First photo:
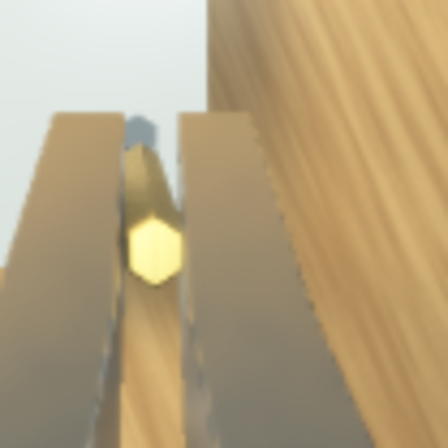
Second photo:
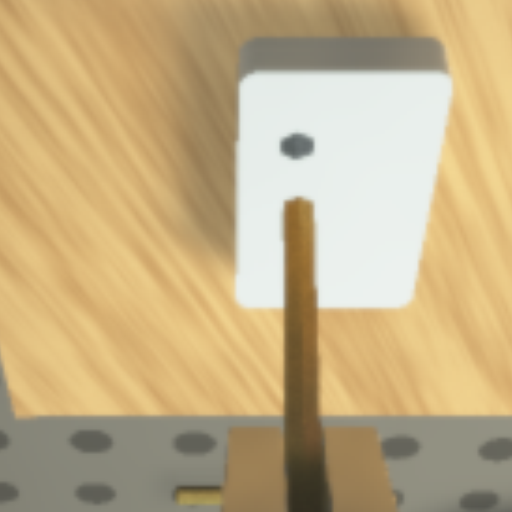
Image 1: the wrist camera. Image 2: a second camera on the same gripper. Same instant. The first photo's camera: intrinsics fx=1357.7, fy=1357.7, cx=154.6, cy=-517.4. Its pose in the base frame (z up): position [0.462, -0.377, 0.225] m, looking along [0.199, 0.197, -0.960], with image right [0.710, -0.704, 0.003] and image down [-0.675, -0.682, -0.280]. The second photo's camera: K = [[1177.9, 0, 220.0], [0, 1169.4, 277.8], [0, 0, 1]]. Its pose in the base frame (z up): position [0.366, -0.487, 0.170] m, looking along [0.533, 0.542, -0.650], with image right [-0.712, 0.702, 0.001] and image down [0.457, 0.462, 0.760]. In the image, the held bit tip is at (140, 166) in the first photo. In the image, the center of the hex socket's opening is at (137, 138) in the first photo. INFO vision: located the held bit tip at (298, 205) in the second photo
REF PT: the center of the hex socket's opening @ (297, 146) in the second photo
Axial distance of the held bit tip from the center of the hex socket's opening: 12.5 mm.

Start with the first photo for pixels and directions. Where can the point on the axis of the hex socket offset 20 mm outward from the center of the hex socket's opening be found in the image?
(135, 172)
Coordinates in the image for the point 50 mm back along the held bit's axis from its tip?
(152, 232)
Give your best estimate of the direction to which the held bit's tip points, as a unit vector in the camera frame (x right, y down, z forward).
[-0.03, 0.37, 0.93]
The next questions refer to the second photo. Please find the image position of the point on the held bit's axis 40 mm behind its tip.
(303, 473)
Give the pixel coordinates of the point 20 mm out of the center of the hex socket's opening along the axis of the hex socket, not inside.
(303, 249)
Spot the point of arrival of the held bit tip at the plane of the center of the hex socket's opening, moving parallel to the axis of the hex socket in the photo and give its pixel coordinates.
(294, 142)
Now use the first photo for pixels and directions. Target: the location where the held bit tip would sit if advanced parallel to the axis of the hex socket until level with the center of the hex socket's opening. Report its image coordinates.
(140, 144)
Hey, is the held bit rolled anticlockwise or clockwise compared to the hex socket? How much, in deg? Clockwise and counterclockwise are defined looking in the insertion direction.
0°
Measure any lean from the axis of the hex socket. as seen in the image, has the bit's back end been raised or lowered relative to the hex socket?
it's been raised.
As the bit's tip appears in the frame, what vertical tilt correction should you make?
Tip tilted up
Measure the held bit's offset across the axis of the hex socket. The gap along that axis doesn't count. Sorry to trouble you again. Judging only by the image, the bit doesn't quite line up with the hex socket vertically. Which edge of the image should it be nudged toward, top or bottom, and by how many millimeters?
Top, 1 mm
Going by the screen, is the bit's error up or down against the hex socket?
The error is down on the screen.
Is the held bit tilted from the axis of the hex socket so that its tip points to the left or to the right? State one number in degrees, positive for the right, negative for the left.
-1
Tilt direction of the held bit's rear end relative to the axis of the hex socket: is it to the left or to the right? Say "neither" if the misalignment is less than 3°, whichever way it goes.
neither
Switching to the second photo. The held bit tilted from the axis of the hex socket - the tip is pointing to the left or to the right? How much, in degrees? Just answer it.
right, 2°
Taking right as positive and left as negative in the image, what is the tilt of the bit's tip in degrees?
2°
